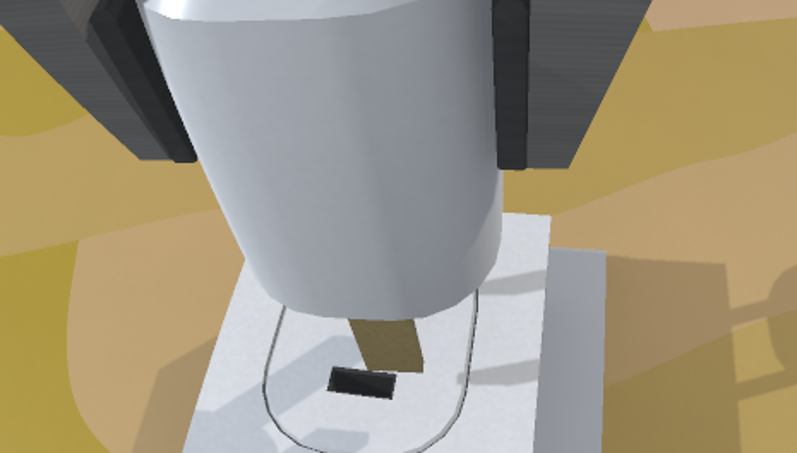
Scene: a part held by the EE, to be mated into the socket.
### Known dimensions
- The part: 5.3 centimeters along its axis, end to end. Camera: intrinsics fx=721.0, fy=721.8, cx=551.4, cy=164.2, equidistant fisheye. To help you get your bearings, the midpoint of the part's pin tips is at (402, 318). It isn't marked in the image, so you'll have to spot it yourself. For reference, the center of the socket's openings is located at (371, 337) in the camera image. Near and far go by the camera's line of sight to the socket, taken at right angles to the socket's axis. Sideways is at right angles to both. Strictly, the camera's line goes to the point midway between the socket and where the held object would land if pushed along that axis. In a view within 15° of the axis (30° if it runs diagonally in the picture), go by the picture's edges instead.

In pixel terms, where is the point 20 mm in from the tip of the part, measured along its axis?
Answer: (375, 212)

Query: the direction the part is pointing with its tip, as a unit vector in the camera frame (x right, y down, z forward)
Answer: [-0.04, 0.67, 0.74]

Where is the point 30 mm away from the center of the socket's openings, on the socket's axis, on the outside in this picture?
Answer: (321, 181)

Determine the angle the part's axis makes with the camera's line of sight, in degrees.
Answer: 31

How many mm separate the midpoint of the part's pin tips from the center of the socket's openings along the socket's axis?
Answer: 7 mm

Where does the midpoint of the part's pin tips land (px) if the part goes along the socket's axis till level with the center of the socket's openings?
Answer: (409, 346)

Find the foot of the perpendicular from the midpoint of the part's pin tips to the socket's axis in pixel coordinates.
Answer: (361, 309)

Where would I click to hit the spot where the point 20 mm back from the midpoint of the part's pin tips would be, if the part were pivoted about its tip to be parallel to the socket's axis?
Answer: (375, 212)

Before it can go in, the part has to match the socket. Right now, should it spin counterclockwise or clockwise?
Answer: clockwise

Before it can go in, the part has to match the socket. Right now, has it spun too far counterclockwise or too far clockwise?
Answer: counterclockwise

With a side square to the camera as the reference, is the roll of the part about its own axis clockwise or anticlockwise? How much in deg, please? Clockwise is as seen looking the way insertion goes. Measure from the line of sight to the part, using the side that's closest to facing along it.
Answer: 19° clockwise

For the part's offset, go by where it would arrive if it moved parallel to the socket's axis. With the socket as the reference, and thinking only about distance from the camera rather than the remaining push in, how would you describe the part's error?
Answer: Closer to the camera than the target

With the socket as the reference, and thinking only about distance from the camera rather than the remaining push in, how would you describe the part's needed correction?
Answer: Further from the camera
